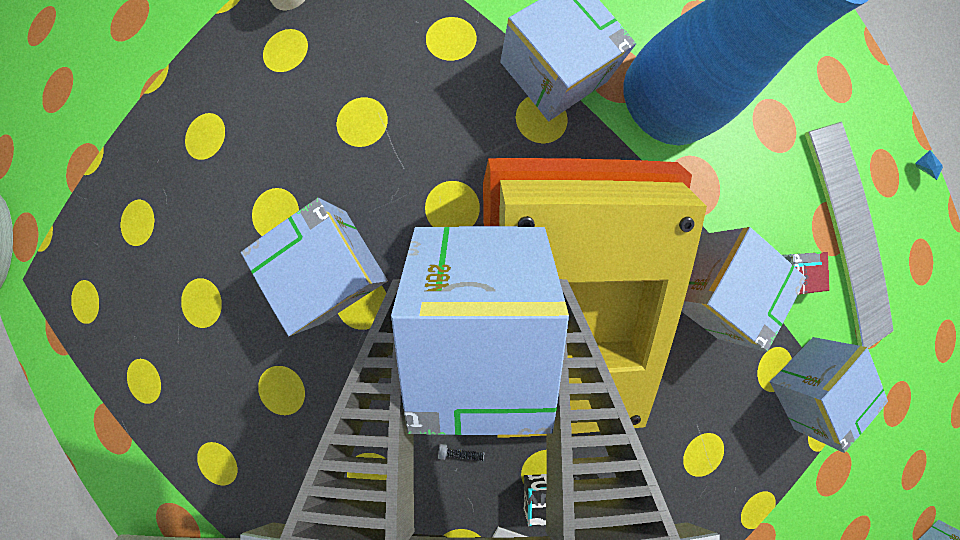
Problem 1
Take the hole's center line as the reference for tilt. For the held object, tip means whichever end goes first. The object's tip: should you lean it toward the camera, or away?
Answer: toward
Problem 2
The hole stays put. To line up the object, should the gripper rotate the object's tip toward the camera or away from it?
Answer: Rotate the tip 2° toward the camera.
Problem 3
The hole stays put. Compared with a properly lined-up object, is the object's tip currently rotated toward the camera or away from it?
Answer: The tip is rotated 2° away from the camera.
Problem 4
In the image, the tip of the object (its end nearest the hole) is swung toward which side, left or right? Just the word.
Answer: right
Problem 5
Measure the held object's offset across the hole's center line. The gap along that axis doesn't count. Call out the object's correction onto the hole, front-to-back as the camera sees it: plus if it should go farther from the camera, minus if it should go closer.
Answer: +31.3 mm
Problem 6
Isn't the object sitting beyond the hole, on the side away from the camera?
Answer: No
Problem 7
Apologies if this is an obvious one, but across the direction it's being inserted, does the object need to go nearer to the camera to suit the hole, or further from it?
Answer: further
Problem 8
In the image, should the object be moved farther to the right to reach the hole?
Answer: Yes
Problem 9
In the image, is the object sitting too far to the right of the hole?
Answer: No
